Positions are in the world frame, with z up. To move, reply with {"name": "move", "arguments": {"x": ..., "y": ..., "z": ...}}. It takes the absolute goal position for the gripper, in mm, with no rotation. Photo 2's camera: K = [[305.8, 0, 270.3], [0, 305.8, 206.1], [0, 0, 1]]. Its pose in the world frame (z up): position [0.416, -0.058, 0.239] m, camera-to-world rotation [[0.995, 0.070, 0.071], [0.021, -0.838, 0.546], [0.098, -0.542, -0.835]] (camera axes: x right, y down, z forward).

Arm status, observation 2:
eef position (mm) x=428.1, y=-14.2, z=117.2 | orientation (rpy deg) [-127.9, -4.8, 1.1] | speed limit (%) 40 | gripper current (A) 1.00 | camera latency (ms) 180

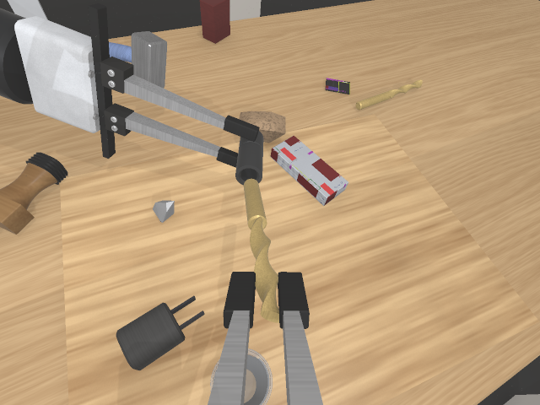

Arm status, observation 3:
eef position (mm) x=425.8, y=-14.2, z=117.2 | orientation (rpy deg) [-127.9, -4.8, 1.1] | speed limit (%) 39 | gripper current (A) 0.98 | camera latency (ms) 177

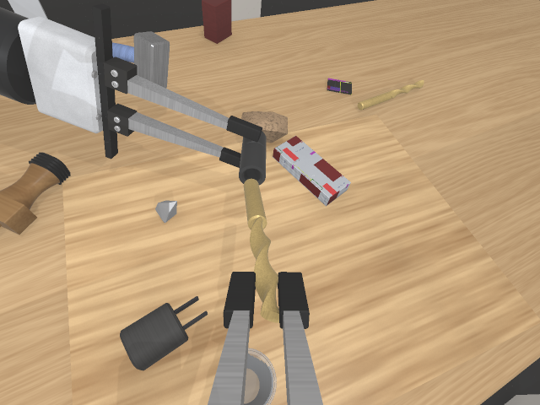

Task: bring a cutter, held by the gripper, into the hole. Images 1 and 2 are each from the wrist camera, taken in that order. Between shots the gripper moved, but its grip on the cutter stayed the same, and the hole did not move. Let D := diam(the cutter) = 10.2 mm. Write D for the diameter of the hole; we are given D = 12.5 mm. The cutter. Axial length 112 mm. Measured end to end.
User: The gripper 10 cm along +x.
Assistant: {"name": "move", "arguments": {"x": 525.8, "y": -14.2, "z": 117.2}}
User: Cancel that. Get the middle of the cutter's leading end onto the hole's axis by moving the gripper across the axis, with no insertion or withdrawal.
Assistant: {"name": "move", "arguments": {"x": 426.1, "y": -14.7, "z": 114.7}}
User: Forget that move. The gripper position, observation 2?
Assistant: x=428.1, y=-14.2, z=117.2
